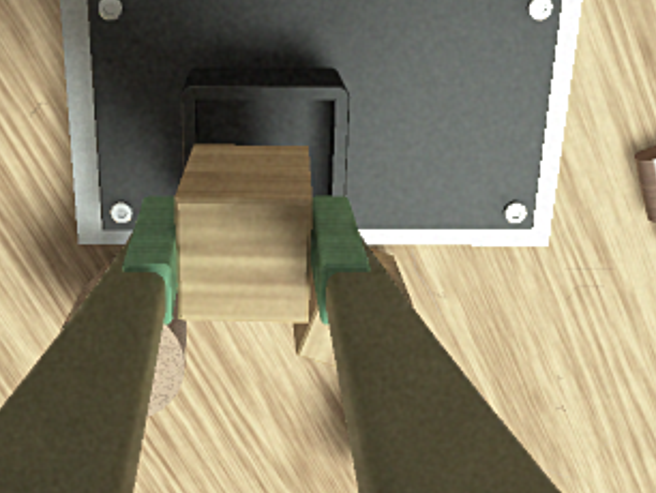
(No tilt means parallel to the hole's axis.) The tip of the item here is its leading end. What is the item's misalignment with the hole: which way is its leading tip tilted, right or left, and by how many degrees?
Right, 3 degrees
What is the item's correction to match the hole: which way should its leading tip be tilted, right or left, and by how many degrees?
Left, 3 degrees
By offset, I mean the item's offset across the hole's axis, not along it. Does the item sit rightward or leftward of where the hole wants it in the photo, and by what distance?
Leftward, 3 mm
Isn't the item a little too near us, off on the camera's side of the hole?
No
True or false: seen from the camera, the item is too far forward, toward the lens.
False
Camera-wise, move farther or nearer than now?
Nearer
